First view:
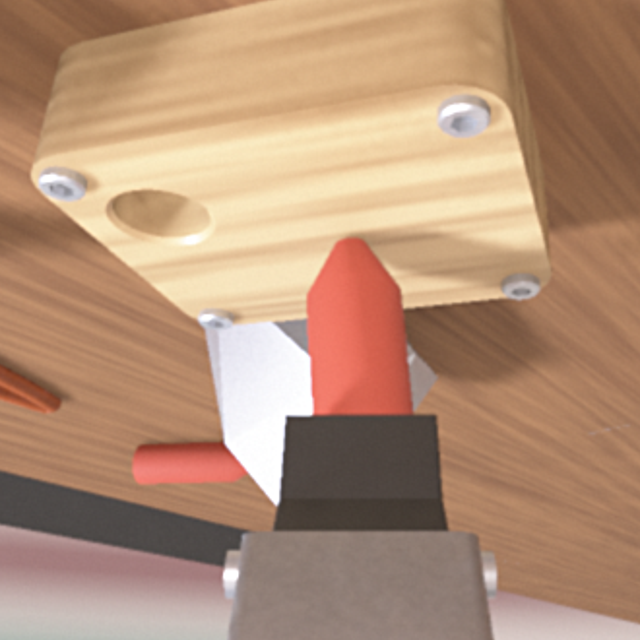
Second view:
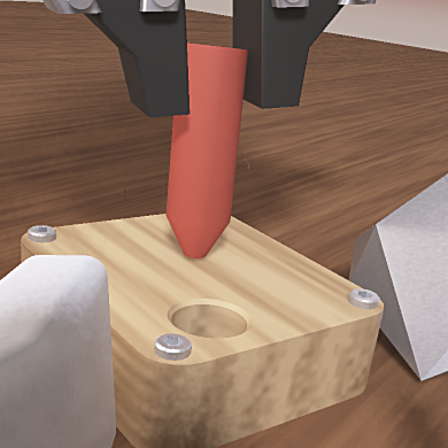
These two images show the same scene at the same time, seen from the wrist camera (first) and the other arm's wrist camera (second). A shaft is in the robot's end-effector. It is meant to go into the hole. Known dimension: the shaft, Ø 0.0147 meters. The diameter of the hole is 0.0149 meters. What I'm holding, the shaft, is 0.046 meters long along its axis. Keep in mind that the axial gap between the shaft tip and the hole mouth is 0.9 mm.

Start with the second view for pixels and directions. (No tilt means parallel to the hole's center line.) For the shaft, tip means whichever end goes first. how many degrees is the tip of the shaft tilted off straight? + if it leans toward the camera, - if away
+6°
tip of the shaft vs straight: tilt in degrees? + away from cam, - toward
-6°
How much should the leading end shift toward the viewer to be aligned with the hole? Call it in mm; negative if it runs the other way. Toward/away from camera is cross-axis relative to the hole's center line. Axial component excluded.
29.1
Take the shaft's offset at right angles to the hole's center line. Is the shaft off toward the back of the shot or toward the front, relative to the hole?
Toward the back
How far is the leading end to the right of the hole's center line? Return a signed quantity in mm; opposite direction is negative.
-4.5
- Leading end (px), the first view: (350, 245)
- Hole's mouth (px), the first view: (161, 218)
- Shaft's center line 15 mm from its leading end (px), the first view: (356, 333)
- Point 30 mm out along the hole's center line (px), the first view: (131, 406)
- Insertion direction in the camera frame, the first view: [0.03, -0.89, 0.45]
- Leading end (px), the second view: (194, 255)
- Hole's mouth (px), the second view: (209, 317)
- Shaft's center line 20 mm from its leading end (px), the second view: (202, 168)
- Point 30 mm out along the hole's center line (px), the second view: (226, 166)
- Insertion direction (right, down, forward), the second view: [-0.11, 0.90, 0.42]
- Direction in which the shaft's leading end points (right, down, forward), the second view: [-0.10, 0.94, 0.33]
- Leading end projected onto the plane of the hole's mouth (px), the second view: (194, 258)
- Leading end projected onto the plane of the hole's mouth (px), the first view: (350, 240)
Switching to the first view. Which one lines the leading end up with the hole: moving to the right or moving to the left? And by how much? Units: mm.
Left, 29.4 mm
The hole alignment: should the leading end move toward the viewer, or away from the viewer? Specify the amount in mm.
Toward, 0.3 mm
